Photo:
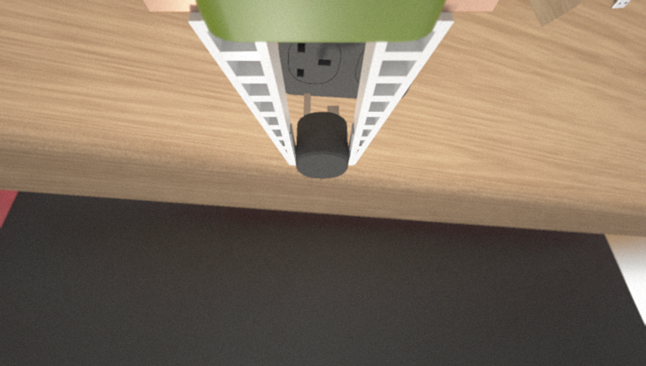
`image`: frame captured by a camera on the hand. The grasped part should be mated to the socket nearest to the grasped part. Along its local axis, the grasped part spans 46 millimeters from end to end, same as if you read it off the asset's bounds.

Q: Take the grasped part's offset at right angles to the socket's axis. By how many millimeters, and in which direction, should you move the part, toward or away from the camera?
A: 7.7 mm toward the camera
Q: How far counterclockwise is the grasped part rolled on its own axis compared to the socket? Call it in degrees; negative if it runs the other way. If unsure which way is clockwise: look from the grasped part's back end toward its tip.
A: +6.0
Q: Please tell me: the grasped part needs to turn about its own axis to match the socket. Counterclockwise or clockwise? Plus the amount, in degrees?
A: clockwise, 6.0°
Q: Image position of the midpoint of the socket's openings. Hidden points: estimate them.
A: [314, 61]
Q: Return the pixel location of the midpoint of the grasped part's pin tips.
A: [322, 106]
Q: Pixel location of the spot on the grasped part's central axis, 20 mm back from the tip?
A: [322, 131]
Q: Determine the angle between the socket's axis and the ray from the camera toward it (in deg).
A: 41.7°
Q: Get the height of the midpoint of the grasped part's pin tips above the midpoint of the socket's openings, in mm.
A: 34.0 mm
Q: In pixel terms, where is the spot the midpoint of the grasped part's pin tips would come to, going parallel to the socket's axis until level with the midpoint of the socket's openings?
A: [321, 70]
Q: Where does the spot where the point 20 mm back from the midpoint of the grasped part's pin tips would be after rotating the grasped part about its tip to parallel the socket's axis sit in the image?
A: [322, 131]
